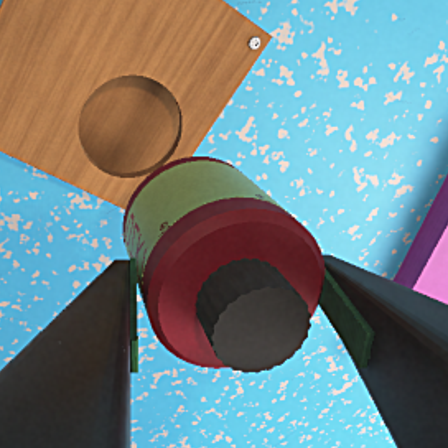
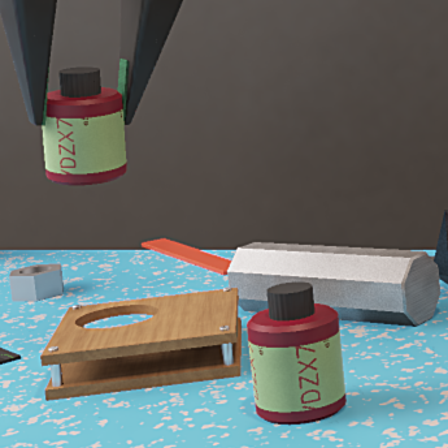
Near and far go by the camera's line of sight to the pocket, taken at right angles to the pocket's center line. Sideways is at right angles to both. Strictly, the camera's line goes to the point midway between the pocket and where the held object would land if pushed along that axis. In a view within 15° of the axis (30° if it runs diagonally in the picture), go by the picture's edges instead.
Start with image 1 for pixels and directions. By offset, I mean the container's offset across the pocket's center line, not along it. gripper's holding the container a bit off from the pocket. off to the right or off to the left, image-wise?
to the right

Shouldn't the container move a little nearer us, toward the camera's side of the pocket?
Yes

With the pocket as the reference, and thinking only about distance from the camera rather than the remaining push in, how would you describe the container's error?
Further from the camera than the target

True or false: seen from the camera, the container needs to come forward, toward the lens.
True

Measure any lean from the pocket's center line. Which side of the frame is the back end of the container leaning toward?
Right

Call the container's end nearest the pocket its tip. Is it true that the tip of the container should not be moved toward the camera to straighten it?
No
